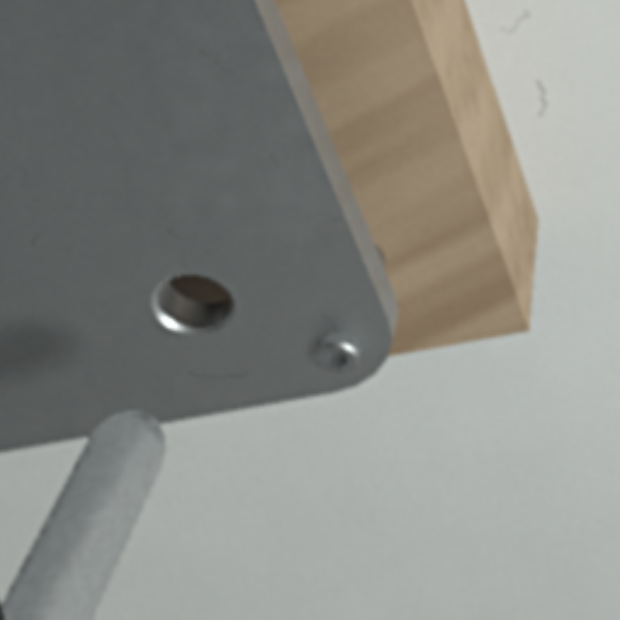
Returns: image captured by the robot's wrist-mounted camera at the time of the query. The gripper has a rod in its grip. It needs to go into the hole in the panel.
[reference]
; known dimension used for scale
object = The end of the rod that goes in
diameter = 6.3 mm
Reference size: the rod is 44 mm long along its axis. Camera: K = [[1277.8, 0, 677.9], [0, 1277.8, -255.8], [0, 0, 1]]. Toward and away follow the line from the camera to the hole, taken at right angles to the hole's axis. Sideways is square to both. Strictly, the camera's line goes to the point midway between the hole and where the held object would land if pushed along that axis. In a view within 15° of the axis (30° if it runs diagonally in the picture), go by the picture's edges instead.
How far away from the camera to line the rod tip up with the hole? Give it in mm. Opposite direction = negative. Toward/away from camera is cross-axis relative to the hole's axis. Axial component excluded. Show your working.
Tip at [140, 422], hole at [193, 304]
Gap along the axis ≈ 12.0 mm
Pushed straight in, it lands at [185, 305]
Its miss has a component of 2.7 px away from the camera
Scale that way ≈ 8.01 px/mm
Offset = 2.7 / 8.01 = 0.3 mm
Answer: -0.3
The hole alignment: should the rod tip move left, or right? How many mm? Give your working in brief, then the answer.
Tip at [140, 422], hole at [193, 304]
Gap along the axis ≈ 12.0 mm
Pushed straight in, it lands at [185, 305]
Its miss has a component of 7.0 px left
Scale that way ≈ 11.24 px/mm
Offset = 7.0 / 11.24 = 0.6 mm
Answer: Right, 0.6 mm
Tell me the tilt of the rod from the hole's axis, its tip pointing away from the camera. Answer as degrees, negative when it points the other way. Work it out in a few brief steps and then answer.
Tip at [140, 422]
10 mm back along its center line: [85, 534]
If it were straight, that would be at [94, 540]
The difference has a component of 3.5 px toward the camera
At about 8.73 px/mm, that's 3.5 / 8.73 = 0.4 mm
Its rear end leans asin(0.4 / 10) = 2° that way, so its tip points away from the camera
Answer: 2
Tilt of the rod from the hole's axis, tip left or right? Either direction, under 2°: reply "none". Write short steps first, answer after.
Tip at [140, 422]
10 mm back along its center line: [85, 534]
If it were straight, that would be at [94, 540]
The difference has a component of 10.9 px left
At about 13.66 px/mm, that's 10.9 / 13.66 = 0.8 mm
Its rear end leans asin(0.8 / 10) = 5° that way, so its tip points right
Answer: Right
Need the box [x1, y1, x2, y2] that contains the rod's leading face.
[122, 409, 157, 435]
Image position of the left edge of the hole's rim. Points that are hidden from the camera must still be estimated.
[156, 294]
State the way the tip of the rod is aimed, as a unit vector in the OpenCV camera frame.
[0.02, -0.35, 0.94]
